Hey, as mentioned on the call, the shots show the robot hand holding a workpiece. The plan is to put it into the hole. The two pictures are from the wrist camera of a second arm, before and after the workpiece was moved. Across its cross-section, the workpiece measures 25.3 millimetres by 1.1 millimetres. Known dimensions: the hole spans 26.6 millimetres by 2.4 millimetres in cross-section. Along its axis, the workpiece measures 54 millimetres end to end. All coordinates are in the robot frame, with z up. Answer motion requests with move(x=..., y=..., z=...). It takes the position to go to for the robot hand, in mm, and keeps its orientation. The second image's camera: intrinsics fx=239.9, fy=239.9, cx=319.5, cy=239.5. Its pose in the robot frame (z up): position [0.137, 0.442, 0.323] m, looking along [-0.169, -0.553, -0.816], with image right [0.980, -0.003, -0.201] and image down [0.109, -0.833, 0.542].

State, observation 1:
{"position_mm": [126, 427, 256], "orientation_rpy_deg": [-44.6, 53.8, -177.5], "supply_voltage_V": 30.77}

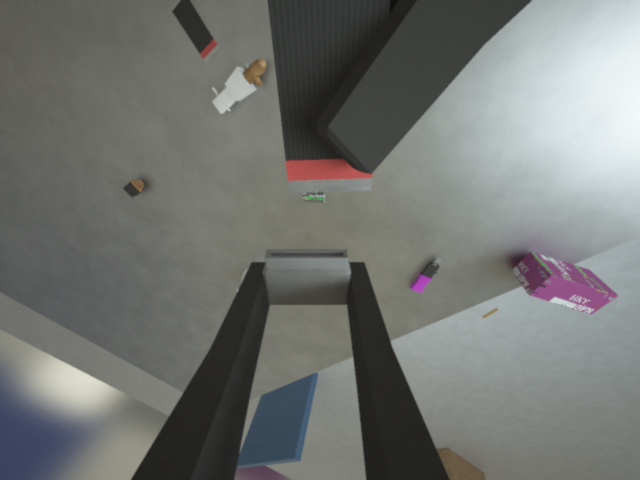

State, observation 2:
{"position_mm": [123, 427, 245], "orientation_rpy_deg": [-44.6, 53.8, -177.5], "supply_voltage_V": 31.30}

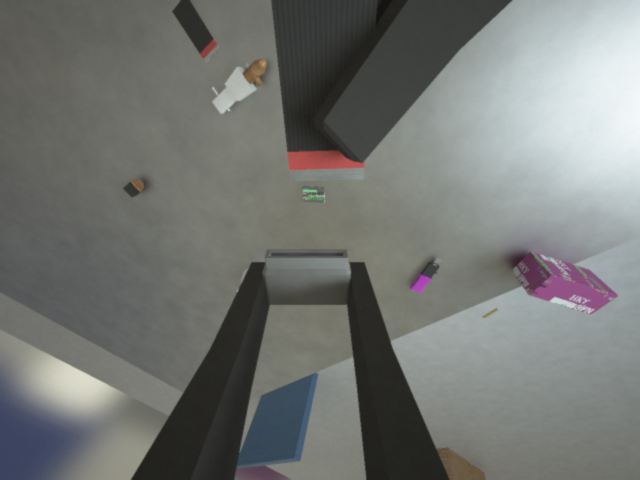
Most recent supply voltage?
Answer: 31.30 V
